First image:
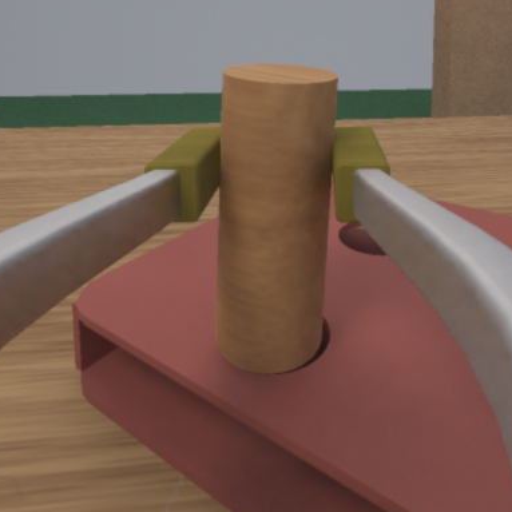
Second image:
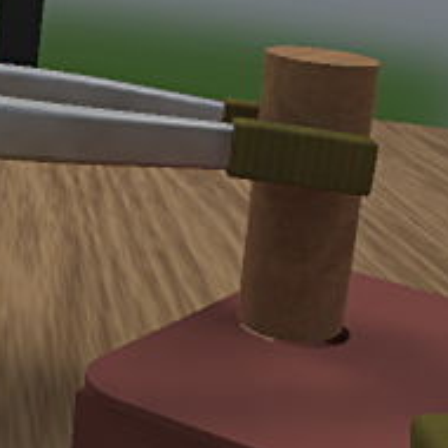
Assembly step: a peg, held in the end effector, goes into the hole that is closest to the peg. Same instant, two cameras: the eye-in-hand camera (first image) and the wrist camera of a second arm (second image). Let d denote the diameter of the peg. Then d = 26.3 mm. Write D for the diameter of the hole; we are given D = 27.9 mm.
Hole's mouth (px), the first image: (274, 332)
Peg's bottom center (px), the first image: (268, 331)
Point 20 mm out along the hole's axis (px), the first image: (274, 256)
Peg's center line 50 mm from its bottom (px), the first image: (277, 137)
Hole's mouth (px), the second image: (294, 326)
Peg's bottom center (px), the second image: (290, 319)
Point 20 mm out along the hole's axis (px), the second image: (307, 248)
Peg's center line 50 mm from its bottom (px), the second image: (314, 121)
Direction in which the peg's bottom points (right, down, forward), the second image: [-0.09, 0.93, 0.35]
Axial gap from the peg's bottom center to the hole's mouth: 1 mm
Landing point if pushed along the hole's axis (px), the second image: (289, 323)
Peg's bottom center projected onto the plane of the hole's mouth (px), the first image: (269, 335)
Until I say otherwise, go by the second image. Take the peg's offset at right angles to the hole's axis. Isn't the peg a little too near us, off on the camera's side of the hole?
No
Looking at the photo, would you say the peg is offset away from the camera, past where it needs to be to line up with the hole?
Yes
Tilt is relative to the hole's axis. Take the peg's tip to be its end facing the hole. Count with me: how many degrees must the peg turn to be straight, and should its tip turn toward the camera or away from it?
3 degrees, toward the camera.
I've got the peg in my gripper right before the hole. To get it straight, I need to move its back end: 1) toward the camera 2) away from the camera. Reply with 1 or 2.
2
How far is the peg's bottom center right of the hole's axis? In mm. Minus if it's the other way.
-1
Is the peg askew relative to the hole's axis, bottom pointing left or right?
Right
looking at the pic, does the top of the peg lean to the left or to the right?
left
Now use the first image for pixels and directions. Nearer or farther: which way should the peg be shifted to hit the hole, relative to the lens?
Farther
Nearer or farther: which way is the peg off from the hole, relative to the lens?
Nearer
